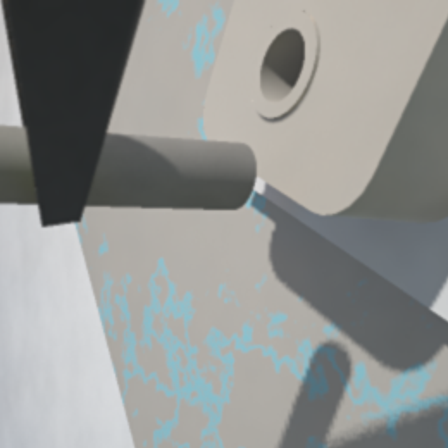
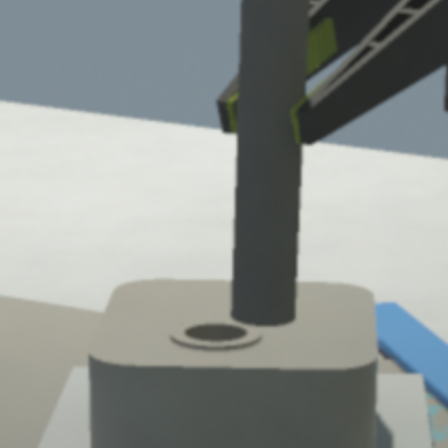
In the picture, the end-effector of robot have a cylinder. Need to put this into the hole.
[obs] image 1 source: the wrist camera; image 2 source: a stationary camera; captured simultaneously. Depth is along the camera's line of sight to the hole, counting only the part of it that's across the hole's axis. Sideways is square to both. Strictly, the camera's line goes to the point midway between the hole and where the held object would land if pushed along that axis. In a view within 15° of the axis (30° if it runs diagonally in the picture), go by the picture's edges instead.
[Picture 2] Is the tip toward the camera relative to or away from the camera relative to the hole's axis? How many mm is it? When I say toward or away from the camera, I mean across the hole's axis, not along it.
Toward, 22.7 mm
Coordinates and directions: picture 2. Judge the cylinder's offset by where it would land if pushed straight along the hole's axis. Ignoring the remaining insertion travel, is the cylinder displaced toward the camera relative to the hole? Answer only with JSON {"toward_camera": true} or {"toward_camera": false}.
{"toward_camera": true}
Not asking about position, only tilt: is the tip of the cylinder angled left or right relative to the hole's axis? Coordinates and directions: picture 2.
Left
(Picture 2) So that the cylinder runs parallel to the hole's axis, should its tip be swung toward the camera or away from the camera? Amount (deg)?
Toward, 1.9 degrees
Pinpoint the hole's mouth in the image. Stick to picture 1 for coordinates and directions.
(281, 65)
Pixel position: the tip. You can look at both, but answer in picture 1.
(235, 177)
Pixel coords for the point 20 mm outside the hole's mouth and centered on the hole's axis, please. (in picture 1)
(207, 52)
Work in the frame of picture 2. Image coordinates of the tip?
(263, 316)
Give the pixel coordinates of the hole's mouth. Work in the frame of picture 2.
(215, 332)
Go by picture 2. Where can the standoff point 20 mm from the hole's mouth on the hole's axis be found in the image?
(216, 250)
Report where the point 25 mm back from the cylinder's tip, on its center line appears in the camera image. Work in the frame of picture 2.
(267, 208)
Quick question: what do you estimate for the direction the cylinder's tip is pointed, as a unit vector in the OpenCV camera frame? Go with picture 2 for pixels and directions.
[-0.04, 0.94, 0.35]
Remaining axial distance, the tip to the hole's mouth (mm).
10.6 mm
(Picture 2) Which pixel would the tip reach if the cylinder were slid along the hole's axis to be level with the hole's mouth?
(262, 361)
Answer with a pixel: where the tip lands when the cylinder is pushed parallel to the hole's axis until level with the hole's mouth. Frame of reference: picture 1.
(273, 180)
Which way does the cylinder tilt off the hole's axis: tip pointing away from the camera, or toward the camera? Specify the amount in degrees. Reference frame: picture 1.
Away, 1.3 degrees
